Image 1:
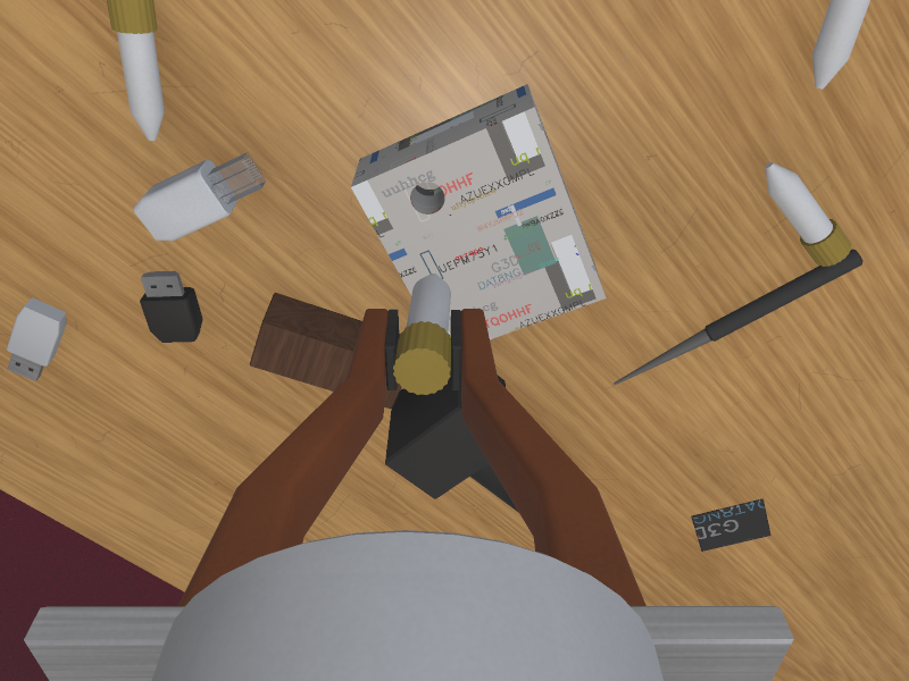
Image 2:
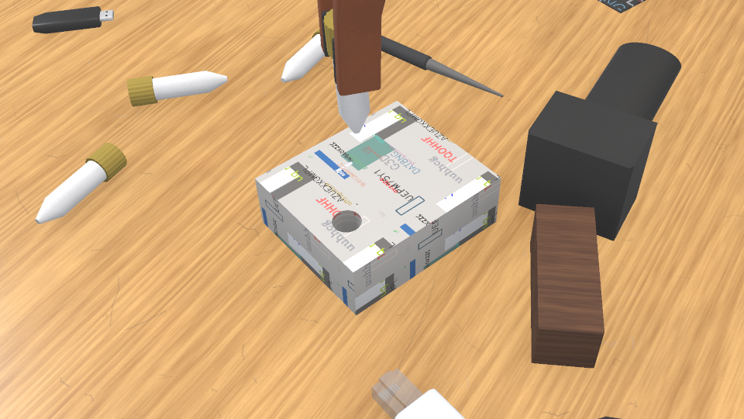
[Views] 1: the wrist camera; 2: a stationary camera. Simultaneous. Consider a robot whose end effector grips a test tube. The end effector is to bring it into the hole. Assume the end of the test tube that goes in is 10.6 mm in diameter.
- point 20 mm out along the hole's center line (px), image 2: (343, 183)
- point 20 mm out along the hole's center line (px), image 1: (425, 225)
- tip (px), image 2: (356, 130)
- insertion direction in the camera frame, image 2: [0.03, 0.69, 0.72]
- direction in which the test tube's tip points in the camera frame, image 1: [0.04, -0.55, 0.84]
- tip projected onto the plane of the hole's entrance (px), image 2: (361, 212)
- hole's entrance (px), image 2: (346, 221)
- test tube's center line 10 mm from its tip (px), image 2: (354, 109)
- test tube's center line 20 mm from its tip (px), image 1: (429, 313)
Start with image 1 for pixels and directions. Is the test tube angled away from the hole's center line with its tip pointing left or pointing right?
right
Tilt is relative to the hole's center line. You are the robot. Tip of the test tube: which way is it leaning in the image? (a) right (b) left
a
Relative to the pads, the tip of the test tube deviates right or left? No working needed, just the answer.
right
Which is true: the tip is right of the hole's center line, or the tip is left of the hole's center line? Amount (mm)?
3.5 mm right
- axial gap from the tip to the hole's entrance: 40.5 mm
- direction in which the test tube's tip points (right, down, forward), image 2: [0.06, 0.66, 0.75]
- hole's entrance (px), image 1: (427, 198)
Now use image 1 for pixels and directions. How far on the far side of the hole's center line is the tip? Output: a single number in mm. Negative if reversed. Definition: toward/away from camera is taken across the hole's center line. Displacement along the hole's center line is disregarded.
6.1
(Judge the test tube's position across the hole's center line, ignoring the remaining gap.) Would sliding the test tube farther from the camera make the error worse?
Yes
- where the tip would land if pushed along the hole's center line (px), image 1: (437, 216)
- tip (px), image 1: (433, 277)
